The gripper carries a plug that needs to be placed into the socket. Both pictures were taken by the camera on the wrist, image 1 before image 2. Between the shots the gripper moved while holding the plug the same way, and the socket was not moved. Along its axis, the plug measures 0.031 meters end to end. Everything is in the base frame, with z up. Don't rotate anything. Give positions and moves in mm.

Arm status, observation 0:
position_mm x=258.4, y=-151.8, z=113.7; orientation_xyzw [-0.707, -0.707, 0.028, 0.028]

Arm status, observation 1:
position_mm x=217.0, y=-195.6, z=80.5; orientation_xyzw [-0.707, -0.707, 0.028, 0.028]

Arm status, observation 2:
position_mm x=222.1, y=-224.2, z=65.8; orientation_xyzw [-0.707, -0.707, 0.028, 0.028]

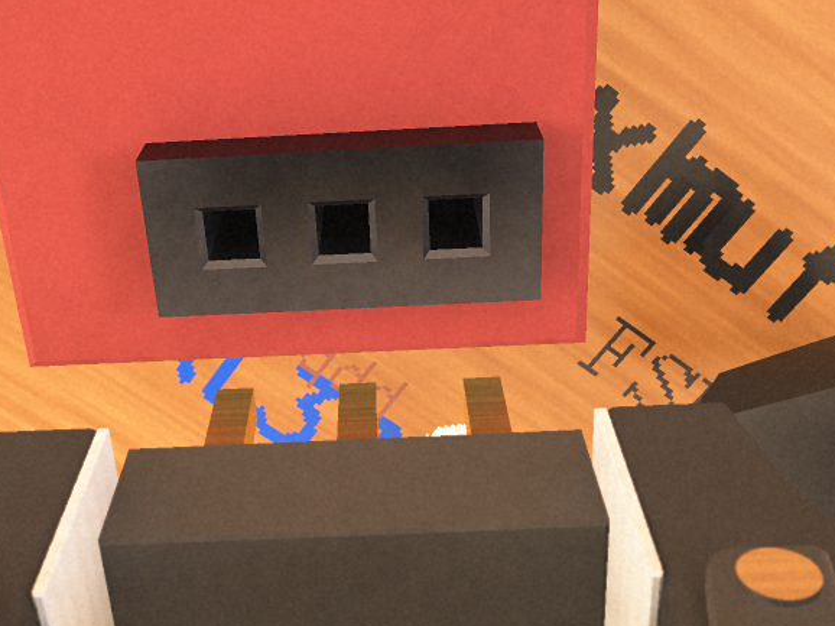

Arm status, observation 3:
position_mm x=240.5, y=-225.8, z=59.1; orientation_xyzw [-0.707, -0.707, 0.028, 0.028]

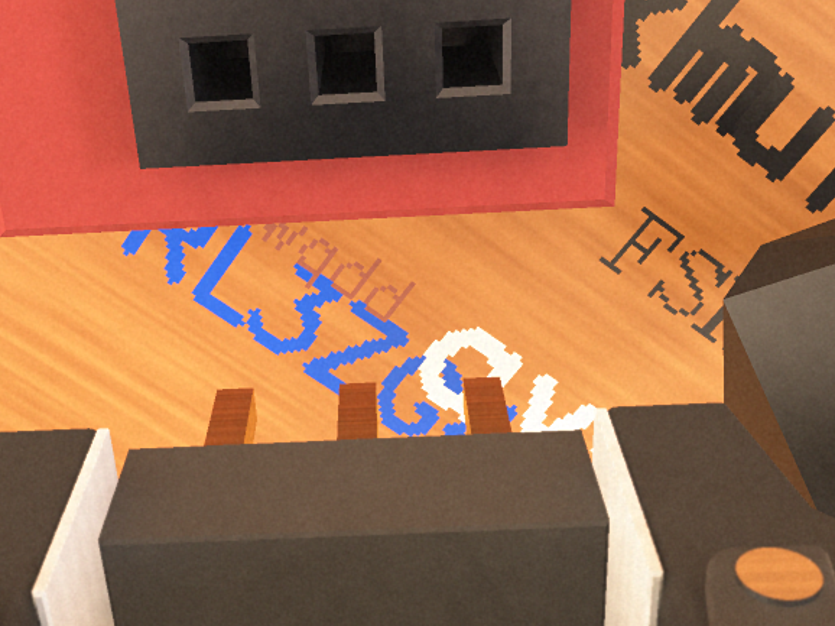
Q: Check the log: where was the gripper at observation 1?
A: x=217.0, y=-195.6, z=80.5
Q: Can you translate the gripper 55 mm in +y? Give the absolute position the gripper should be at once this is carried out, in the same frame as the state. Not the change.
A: x=240.5, y=-170.8, z=59.1
